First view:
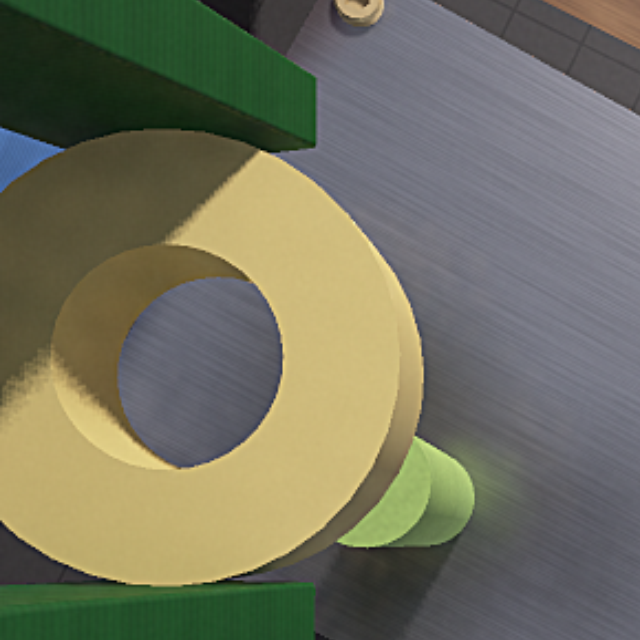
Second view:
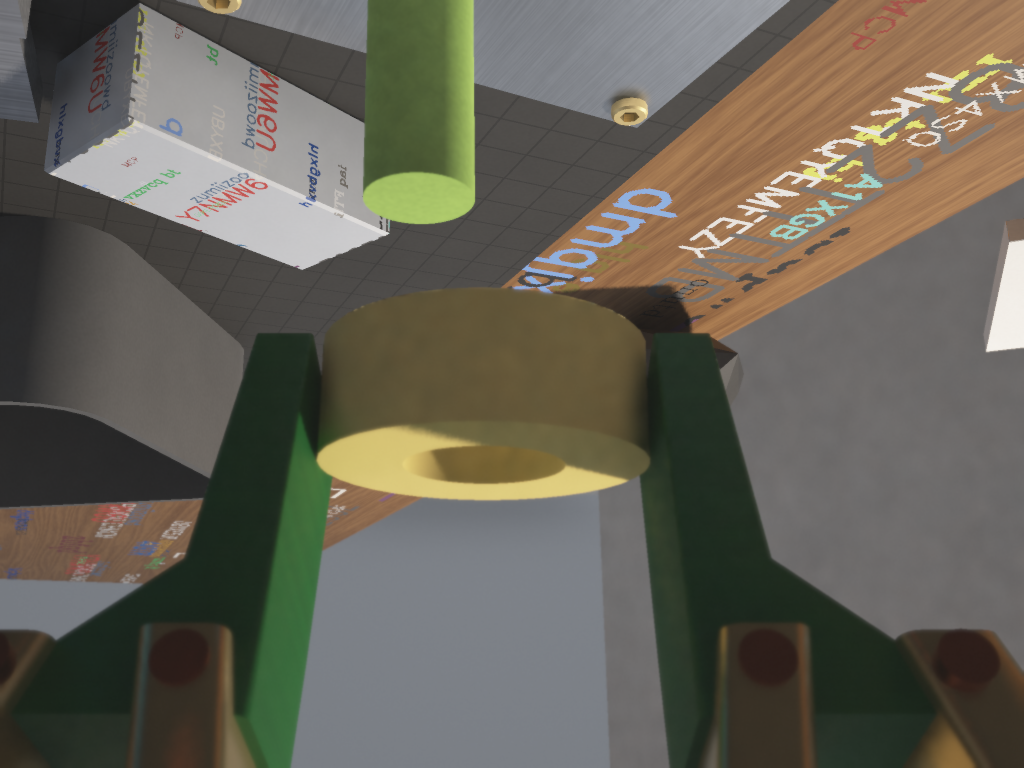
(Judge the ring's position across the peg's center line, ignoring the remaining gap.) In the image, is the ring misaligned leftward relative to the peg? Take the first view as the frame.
Yes
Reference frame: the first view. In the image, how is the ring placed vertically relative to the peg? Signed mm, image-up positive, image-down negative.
+7.9 mm
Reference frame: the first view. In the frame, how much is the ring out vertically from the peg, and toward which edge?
7.9 mm, toward the top edge
